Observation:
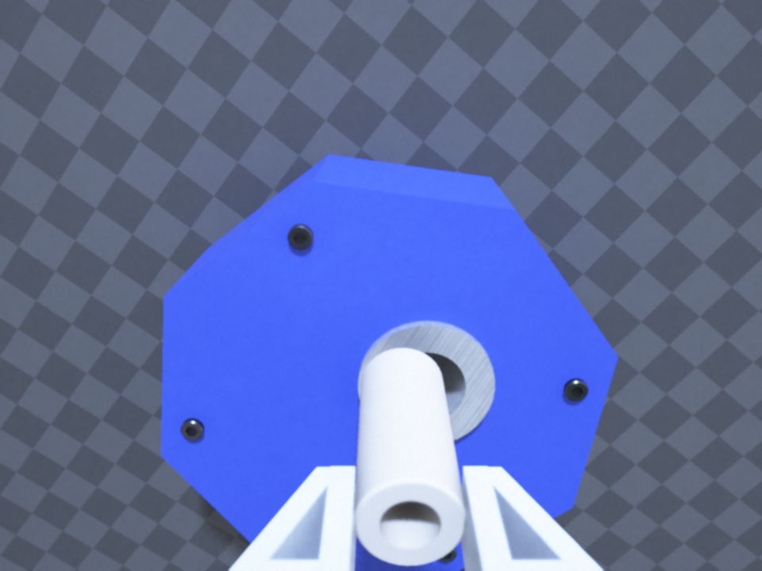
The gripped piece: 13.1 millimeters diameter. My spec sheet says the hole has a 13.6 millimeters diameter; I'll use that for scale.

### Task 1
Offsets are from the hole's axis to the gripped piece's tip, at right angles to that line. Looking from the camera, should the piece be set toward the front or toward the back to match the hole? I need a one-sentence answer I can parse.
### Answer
It should be set toward the back.
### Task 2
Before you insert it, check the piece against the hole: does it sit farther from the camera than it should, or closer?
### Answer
Closer
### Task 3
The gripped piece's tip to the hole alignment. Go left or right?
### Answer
right
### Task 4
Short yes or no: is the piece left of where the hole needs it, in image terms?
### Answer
Yes
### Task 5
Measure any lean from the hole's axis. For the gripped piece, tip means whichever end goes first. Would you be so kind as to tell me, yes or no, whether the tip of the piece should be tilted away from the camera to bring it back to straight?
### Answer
Yes
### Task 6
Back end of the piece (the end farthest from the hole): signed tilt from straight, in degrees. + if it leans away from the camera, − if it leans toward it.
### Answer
2°
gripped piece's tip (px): (402, 384)
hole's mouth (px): (426, 387)
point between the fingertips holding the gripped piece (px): (408, 499)
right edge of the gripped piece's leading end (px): (442, 381)
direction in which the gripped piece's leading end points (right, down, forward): [0.00, -0.38, 0.92]
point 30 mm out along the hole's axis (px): (437, 506)
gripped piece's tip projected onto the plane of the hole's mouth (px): (401, 365)
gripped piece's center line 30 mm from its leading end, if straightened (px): (405, 513)
